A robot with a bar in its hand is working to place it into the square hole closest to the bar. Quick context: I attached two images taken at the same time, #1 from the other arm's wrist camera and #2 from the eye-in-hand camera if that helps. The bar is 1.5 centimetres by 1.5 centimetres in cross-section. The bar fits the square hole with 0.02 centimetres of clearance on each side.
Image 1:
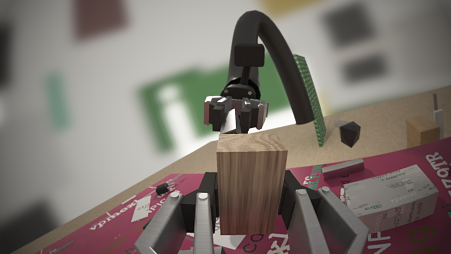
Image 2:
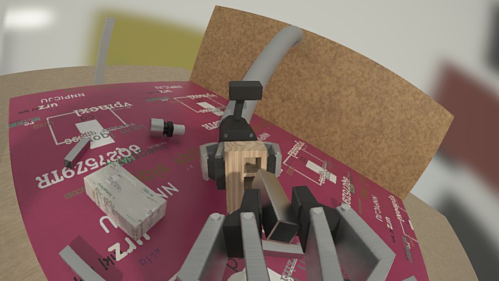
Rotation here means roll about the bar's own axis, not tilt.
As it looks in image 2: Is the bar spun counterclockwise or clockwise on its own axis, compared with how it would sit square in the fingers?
Clockwise
